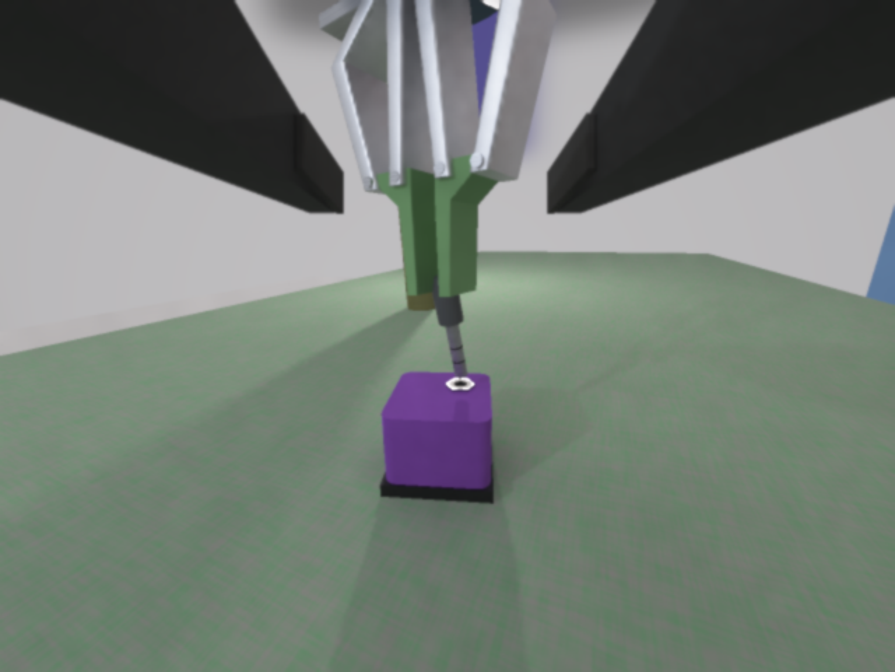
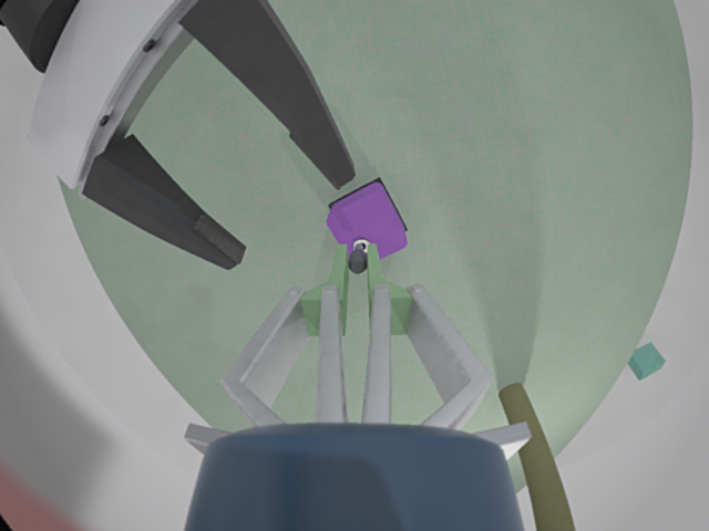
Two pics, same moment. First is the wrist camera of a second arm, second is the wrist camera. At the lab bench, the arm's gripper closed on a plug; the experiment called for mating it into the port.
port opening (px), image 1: (460, 383)
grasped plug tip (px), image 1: (461, 376)
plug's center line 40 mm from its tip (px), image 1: (447, 300)
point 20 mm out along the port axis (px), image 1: (460, 346)
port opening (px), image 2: (361, 246)
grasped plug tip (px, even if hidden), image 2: (358, 247)
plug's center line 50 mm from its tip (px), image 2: (357, 267)
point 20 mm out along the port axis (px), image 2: (360, 258)
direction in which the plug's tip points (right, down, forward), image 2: [0.01, -0.28, 0.96]
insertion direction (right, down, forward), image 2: [0.05, -0.48, 0.88]
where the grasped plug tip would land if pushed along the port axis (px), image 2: (359, 244)
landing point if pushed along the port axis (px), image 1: (461, 386)

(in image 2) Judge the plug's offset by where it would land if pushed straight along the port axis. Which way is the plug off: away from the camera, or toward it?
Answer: toward

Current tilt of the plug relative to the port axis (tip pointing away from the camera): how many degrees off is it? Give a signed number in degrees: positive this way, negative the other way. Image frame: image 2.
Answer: 13

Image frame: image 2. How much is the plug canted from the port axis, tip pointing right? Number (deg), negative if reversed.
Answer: -1
